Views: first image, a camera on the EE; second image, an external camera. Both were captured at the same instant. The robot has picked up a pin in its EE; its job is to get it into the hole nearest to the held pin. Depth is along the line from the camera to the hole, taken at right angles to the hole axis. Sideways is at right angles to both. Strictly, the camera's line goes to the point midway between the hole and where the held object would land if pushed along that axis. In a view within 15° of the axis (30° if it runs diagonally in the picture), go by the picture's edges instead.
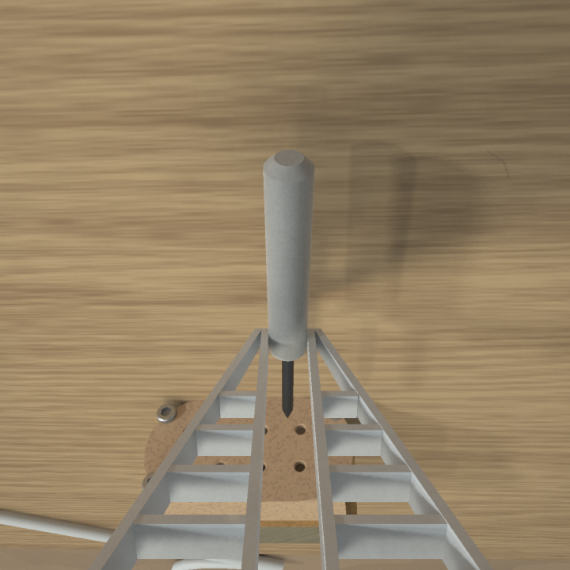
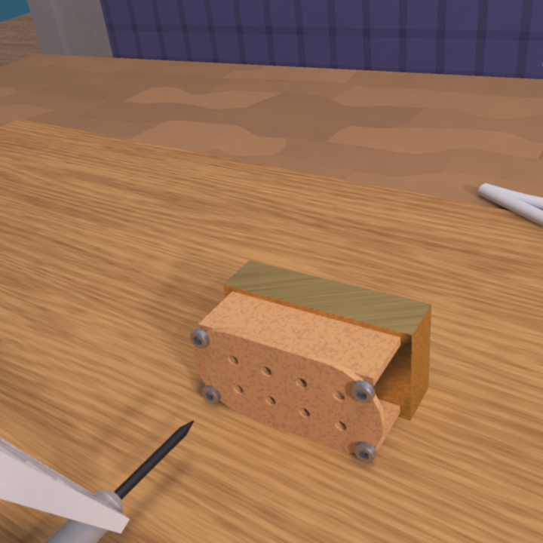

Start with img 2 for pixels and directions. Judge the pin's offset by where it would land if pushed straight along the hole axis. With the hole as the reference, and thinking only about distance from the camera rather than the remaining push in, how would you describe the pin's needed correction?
Closer to the camera
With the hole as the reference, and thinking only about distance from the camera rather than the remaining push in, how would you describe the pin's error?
Further from the camera than the target
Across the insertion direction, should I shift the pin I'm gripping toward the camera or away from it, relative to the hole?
I should shift it toward the camera.
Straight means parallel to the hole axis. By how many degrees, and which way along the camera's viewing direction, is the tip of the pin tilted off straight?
5.9° toward the camera
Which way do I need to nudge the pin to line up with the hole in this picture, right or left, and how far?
Left, 4 mm
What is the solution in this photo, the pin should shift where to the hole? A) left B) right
A
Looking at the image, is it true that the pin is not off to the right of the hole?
No
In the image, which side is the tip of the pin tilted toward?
Right
